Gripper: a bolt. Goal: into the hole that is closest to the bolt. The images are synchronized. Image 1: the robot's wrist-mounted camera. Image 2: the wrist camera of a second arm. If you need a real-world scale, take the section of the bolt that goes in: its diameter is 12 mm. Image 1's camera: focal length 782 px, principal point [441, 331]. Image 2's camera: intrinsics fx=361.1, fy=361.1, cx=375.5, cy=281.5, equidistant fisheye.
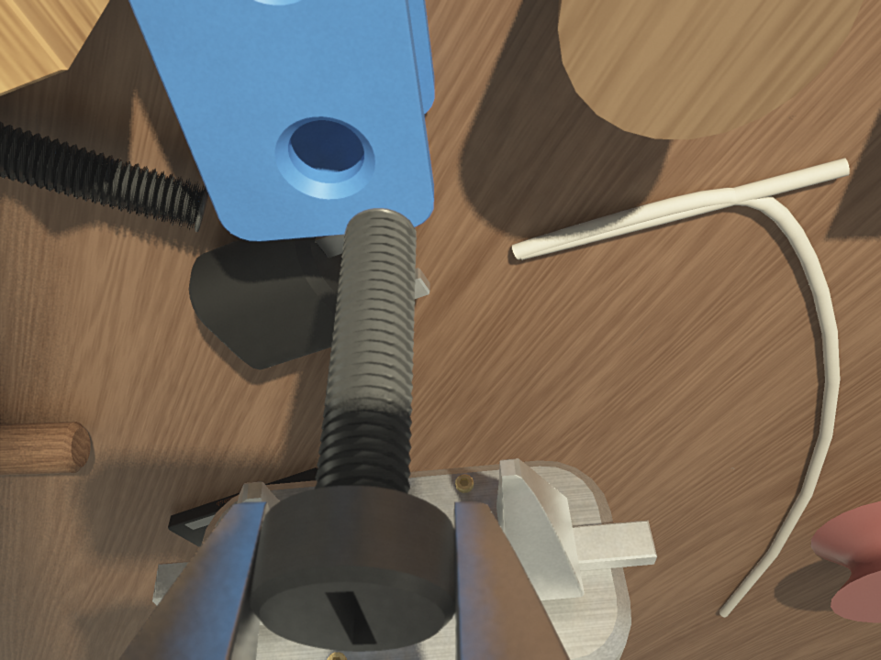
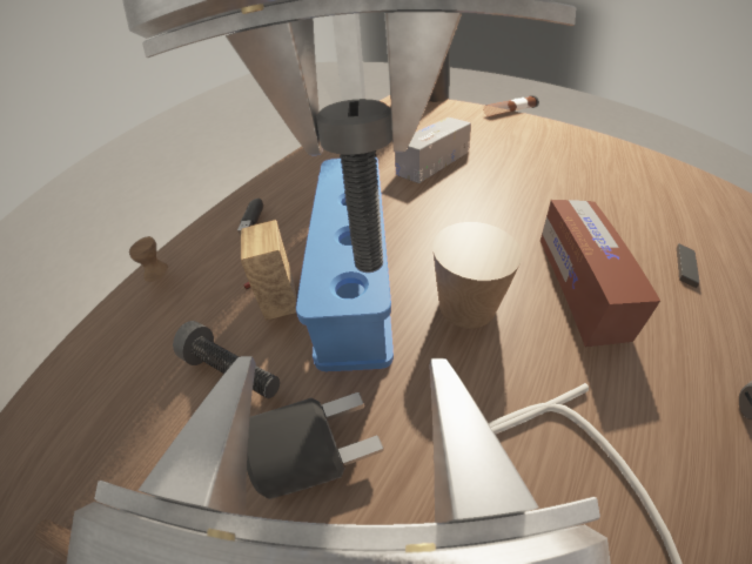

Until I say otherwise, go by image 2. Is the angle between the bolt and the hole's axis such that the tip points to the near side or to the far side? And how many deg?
1° to the far side
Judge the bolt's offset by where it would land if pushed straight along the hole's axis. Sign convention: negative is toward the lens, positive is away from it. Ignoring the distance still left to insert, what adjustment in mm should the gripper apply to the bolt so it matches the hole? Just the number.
5.2
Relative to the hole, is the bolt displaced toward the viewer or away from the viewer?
Toward the viewer
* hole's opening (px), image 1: [325, 159]
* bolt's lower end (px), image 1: [380, 233]
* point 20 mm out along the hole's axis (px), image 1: [312, 236]
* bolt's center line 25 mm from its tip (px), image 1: [372, 352]
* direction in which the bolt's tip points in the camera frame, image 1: [0.00, -0.76, 0.65]
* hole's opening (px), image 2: [349, 285]
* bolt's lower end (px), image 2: [369, 263]
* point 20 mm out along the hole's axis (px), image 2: [343, 249]
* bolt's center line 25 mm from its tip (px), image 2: [363, 211]
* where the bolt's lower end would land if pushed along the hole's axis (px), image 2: [371, 290]
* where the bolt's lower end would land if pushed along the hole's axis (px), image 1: [385, 175]
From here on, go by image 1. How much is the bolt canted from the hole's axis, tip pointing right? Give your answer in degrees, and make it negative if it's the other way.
0
